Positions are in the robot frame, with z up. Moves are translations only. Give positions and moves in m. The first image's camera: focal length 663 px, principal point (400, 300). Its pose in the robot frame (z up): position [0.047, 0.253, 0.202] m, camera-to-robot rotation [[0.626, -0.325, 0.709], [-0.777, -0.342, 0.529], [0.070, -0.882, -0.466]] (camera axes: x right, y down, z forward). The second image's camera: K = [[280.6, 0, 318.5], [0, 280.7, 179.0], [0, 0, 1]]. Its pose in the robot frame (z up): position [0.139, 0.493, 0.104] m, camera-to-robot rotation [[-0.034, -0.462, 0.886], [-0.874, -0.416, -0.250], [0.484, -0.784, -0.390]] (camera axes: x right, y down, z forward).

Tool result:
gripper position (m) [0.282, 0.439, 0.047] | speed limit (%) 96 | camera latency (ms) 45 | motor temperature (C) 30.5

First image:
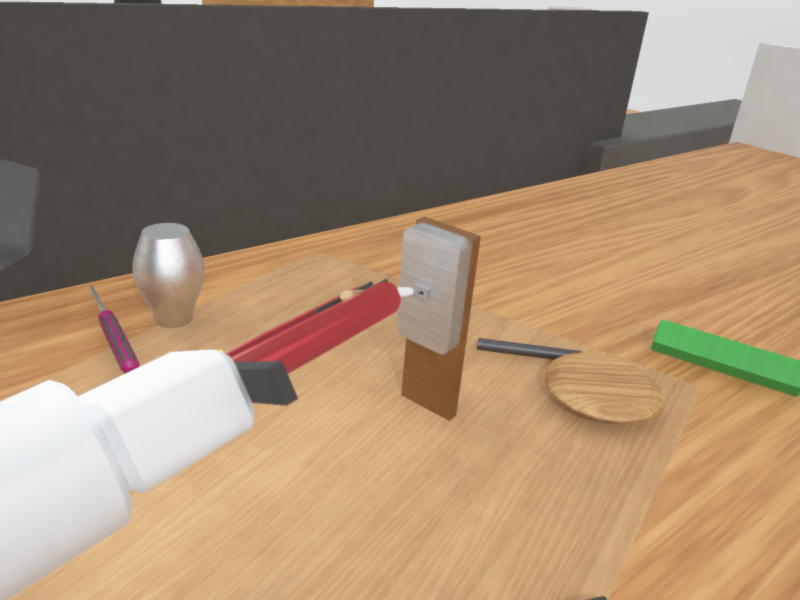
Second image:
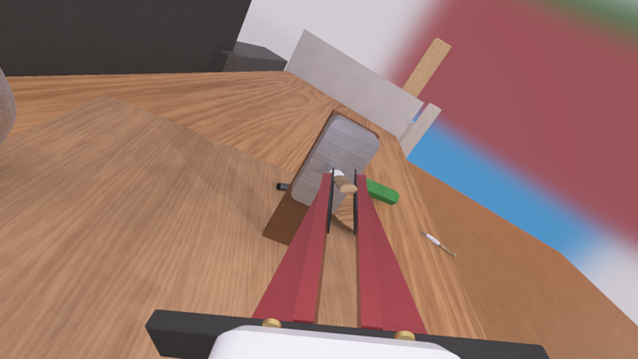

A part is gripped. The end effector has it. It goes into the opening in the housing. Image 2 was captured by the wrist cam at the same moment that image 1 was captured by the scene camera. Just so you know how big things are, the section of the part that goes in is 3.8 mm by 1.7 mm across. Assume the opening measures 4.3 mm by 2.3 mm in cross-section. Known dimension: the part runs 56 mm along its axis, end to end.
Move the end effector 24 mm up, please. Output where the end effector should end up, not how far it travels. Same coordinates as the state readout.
[0.282, 0.439, 0.071]
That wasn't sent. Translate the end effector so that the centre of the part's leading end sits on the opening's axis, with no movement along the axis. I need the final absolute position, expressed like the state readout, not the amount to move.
[0.282, 0.438, 0.047]
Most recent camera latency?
45 ms
